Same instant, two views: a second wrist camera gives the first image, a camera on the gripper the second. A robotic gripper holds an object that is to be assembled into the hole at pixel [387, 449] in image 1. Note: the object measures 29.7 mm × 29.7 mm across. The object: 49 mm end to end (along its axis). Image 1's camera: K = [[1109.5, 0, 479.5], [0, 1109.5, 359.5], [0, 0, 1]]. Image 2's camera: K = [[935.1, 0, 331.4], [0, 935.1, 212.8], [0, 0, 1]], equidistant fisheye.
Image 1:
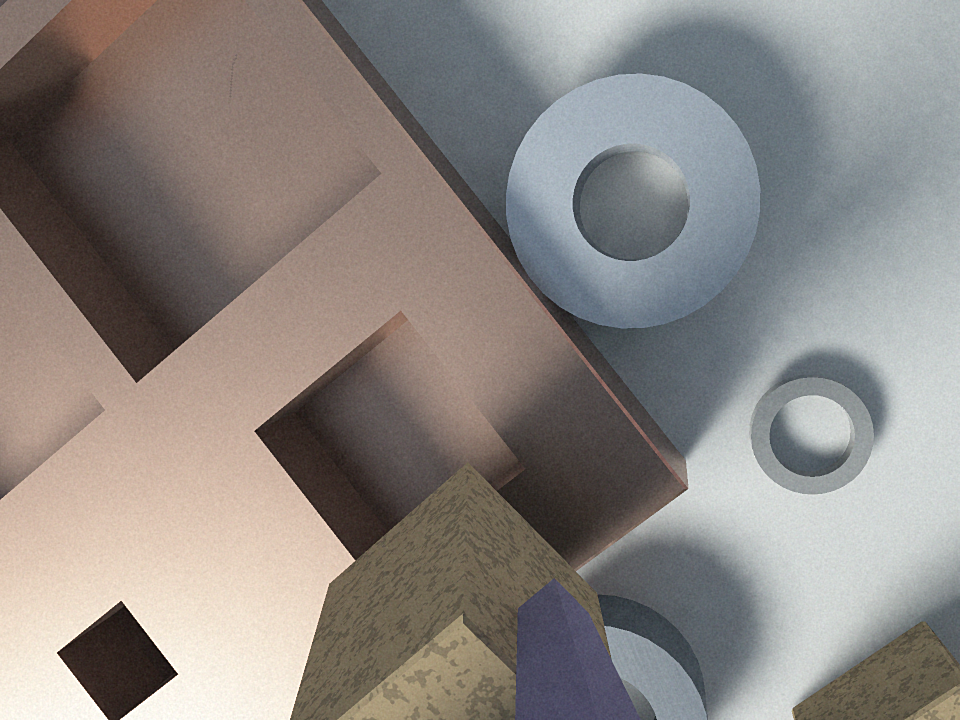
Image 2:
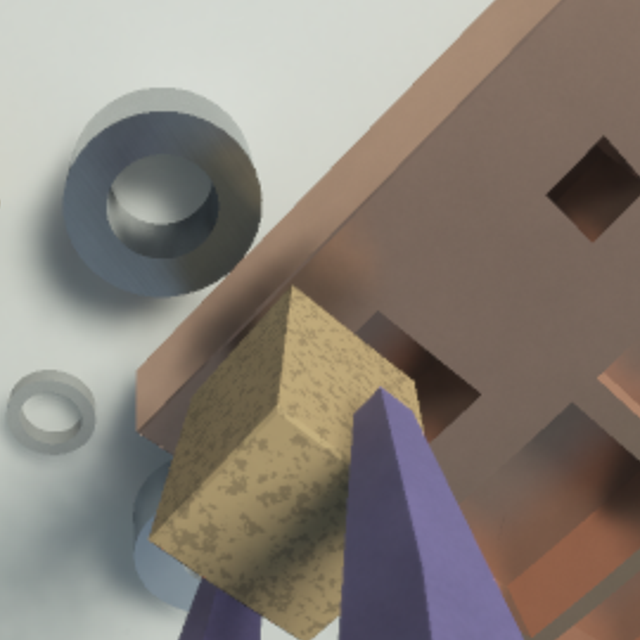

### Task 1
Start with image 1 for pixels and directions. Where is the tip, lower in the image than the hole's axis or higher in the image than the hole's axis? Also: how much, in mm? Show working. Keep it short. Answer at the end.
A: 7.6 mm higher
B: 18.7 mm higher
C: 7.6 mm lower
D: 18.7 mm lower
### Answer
Tip at (463, 586), hole at (387, 449)
Gap along the axis ≈ 14.6 mm
Pushed straight in, it lands at (478, 560)
Its miss has a component of 107.4 px toward the bottom of the picture
Scale that way ≈ 5.75 px/mm
Offset = 107.4 / 5.75 = 18.7 mm
=> D
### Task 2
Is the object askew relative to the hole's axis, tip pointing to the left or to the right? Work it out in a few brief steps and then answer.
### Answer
Tip at (463, 586)
30 mm back along its center line: (459, 690)
If it were straight, that would be at (422, 655)
The difference has a component of 36.5 px to the right
At about 7.5 px/mm, that's 36.5 / 7.5 = 4.9 mm
Its tail end leans asin(4.9 / 30) = 9° that way, so its tip points to the left
=> Left
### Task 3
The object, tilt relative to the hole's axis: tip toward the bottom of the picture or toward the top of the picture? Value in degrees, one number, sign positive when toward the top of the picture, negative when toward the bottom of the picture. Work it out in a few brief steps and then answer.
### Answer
Tip at (463, 586)
30 mm back along its center line: (459, 690)
If it were straight, that would be at (422, 655)
The difference has a component of 34.6 px toward the bottom of the picture
At about 7.37 px/mm, that's 34.6 / 7.37 = 4.7 mm
Its tail end leans asin(4.7 / 30) = 9° that way, so its tip points toward the top of the picture
=> 9
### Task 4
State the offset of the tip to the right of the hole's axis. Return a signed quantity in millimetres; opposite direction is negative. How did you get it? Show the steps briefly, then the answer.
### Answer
Tip at (463, 586), hole at (387, 449)
Gap along the axis ≈ 14.6 mm
Pushed straight in, it lands at (478, 560)
Its miss has a component of 91.1 px to the right
Scale that way ≈ 5.74 px/mm
Offset = 91.1 / 5.74 = 15.9 mm
=> 15.9
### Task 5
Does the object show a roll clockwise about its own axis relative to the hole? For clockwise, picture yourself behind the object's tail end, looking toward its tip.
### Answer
No
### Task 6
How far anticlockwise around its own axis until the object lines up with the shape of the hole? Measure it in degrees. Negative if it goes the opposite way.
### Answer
-3
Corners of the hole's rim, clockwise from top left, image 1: (253, 430), (400, 310), (525, 469), (373, 584)
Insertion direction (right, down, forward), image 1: [0.16, -0.10, 0.98]
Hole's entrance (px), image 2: (375, 407)
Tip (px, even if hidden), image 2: (302, 388)
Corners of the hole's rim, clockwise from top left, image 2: (264, 420), (377, 310), (482, 394), (374, 493)
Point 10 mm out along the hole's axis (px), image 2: (386, 434)
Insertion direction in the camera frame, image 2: [-0.18, -0.38, 0.91]
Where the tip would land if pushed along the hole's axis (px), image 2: (291, 349)
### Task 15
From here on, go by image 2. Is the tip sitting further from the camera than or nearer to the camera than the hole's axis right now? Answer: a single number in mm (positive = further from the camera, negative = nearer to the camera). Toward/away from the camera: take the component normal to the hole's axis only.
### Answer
-21.0
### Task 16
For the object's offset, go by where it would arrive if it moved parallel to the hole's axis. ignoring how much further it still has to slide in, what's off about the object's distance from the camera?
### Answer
it's too close
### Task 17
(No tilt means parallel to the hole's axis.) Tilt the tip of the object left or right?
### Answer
Left
